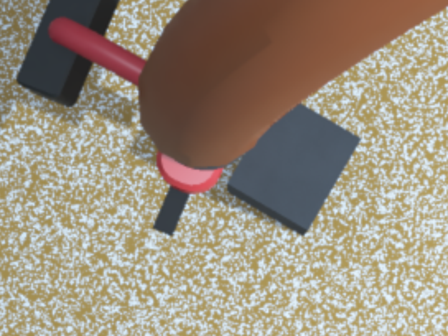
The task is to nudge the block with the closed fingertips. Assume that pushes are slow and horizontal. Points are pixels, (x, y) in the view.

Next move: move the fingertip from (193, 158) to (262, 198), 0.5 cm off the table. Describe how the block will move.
It slides, and turns counterclockwise by about 20° (seen from above).
